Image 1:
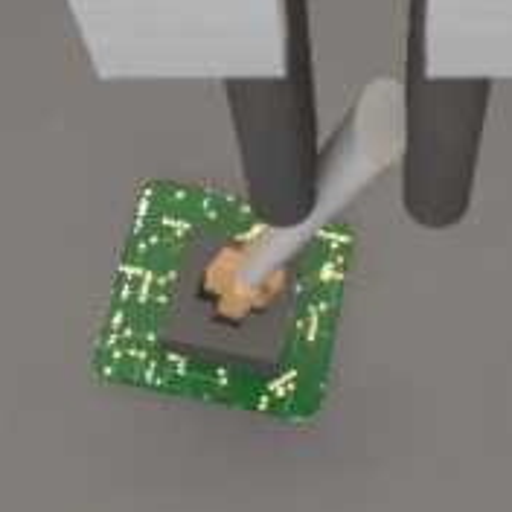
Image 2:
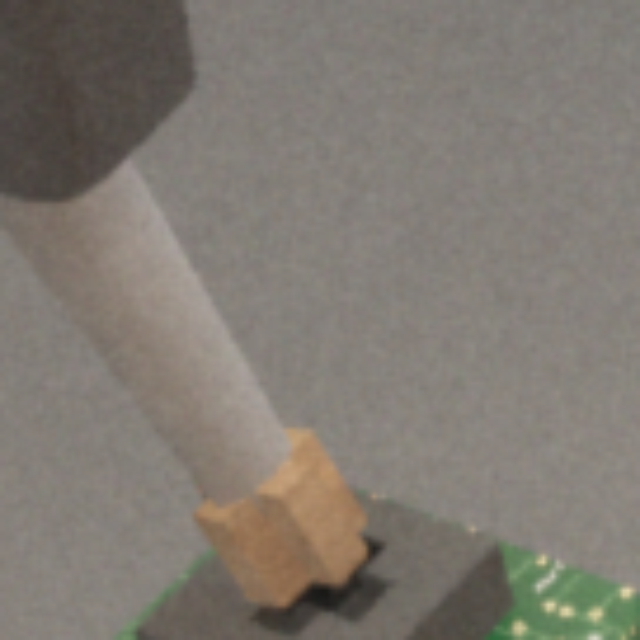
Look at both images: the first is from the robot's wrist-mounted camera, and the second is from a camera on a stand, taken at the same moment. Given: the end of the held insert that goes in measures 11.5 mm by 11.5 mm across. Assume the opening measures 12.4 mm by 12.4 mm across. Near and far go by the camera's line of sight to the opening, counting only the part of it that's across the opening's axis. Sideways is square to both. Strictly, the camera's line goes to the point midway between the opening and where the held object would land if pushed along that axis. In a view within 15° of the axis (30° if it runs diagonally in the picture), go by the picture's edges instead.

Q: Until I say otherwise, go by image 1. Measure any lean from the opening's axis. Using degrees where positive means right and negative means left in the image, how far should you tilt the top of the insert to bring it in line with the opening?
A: -15°
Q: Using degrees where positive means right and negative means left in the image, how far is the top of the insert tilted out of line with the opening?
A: 15°
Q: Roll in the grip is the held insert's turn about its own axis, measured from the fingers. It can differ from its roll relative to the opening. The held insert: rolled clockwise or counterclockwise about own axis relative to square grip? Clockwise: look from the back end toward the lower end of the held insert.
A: clockwise
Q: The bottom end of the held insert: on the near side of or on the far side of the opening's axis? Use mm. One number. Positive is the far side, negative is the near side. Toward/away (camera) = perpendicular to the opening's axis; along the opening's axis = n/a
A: 0
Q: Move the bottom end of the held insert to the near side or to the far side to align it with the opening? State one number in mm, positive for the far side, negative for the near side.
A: 0
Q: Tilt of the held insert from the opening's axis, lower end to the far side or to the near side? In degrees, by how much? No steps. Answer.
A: near side, 2°
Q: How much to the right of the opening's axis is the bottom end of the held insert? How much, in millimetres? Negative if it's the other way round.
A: 0
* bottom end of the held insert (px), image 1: (233, 289)
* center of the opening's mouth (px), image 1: (233, 293)
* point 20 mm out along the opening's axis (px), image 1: (238, 250)
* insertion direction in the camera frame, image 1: [-0.13, 0.41, 0.90]
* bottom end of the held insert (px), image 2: (311, 562)
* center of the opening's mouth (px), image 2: (317, 581)
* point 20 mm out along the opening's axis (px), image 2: (261, 413)
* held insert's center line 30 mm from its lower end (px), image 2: (136, 297)
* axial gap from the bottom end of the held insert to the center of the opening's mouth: 2 mm
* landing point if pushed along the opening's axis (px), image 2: (317, 580)
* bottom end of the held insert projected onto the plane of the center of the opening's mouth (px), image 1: (233, 293)
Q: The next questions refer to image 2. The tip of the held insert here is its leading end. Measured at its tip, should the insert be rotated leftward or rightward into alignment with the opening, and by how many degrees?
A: Leftward, 12°
